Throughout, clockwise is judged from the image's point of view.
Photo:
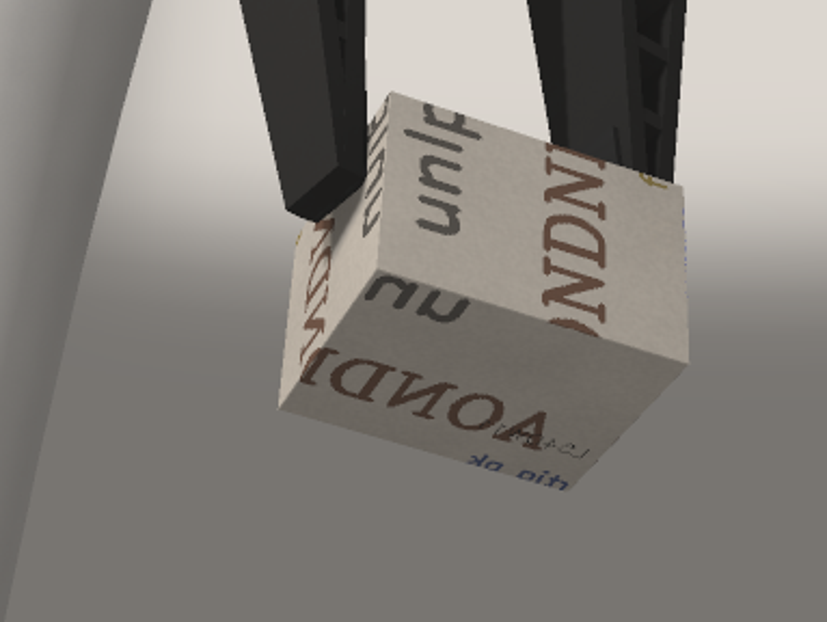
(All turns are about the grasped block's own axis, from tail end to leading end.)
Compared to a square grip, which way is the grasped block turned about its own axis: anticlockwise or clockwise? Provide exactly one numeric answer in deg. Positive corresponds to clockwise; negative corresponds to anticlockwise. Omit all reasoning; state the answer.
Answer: -16
